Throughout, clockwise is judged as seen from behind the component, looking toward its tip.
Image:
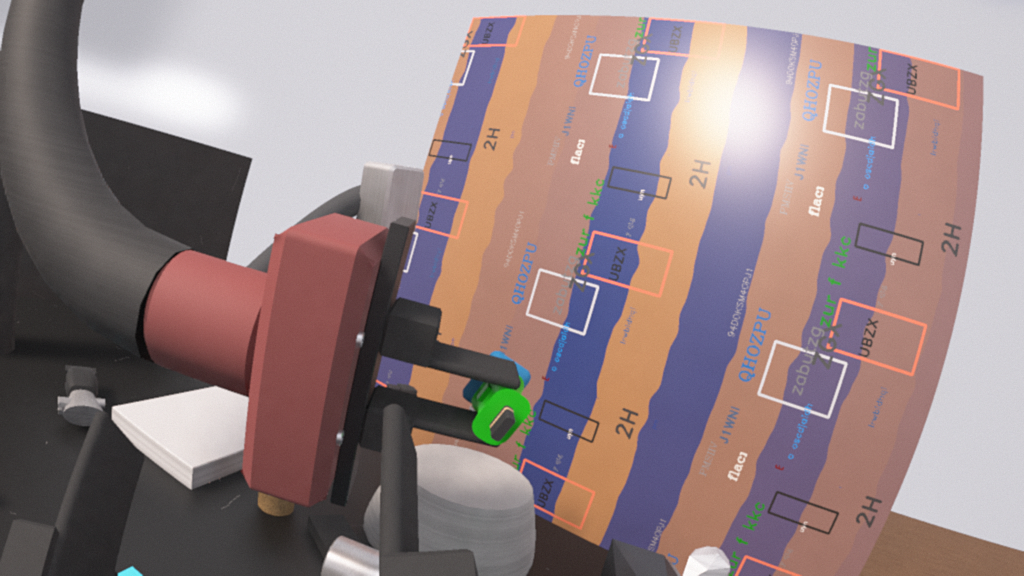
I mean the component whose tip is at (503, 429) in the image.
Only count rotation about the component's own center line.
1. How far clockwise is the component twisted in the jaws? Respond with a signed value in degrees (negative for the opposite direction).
-20
